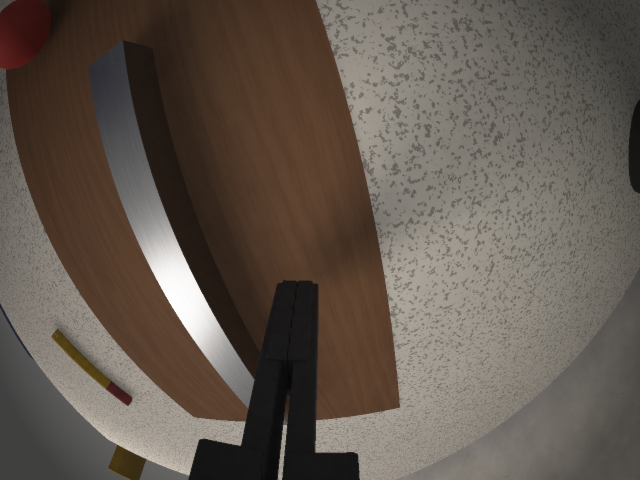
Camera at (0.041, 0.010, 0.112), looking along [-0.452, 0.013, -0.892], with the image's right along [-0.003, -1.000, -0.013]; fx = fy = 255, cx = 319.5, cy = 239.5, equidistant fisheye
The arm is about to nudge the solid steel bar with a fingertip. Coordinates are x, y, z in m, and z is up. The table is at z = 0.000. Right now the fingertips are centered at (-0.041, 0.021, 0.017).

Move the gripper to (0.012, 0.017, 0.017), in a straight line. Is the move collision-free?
Yes
